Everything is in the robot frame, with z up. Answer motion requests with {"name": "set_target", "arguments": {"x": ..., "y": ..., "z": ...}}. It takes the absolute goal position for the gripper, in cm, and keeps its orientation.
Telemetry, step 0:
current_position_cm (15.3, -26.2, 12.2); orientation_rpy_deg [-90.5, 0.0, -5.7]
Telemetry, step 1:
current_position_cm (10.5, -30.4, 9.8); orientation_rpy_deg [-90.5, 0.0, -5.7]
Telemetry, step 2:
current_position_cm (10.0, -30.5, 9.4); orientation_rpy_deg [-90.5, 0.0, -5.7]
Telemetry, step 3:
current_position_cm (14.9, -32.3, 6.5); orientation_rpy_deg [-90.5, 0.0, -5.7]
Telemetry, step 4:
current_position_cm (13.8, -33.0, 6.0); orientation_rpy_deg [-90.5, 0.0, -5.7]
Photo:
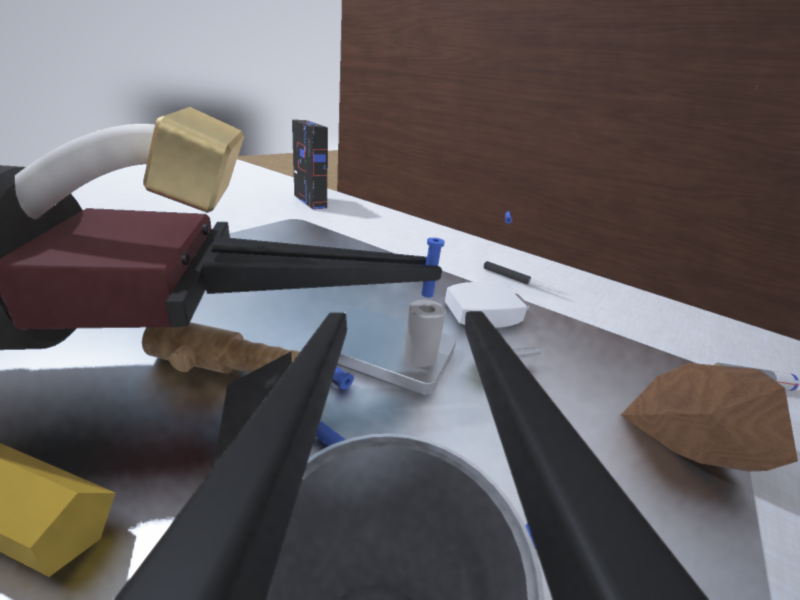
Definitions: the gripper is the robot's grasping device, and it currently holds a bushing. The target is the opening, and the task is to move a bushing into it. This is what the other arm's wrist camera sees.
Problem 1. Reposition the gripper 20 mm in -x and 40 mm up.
{"name": "set_target", "arguments": {"x": 11.8, "y": -33.0, "z": 10.0}}
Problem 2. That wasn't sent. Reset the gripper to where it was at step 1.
{"name": "set_target", "arguments": {"x": 10.5, "y": -30.4, "z": 9.8}}
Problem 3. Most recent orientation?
[-90.5, 0.0, -5.7]
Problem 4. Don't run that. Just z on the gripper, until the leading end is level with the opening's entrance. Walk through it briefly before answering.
Now at (13.8, -33.0, 6.0)
Move by (0.0, 0.0, -0.5)
x: 13.8 + 0.0 = 13.8
y: -33.0 + 0.0 = -33.0
z: 6.0 - 0.5 = 5.5
So: {"name": "set_target", "arguments": {"x": 13.8, "y": -33.0, "z": 5.5}}
